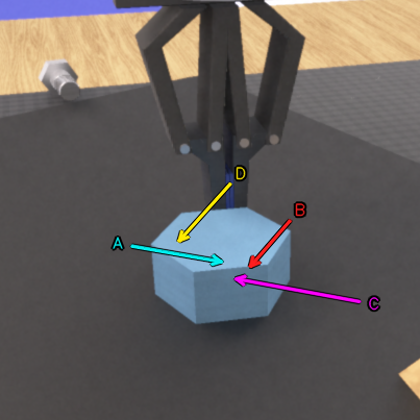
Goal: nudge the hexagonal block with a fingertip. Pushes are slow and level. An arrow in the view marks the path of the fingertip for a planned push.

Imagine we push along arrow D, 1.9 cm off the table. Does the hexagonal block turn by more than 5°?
Yes.
